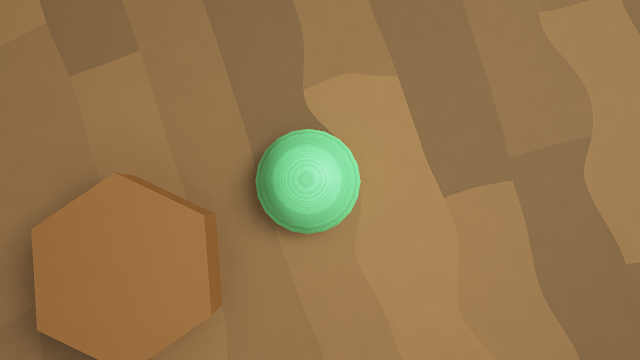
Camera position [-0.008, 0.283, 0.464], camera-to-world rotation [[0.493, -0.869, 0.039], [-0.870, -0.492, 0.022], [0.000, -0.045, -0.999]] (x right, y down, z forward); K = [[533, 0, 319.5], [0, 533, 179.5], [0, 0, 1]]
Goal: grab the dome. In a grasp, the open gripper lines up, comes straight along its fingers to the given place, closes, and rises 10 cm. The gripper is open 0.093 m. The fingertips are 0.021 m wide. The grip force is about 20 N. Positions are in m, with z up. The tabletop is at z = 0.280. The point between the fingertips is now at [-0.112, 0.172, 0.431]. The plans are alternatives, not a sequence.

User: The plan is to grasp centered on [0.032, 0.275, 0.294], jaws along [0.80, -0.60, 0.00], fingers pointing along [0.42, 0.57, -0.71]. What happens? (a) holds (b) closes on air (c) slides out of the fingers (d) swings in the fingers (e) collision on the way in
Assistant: e

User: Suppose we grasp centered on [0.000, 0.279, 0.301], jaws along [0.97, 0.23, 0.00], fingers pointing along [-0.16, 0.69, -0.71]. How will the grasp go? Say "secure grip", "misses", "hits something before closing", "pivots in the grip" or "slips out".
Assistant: misses
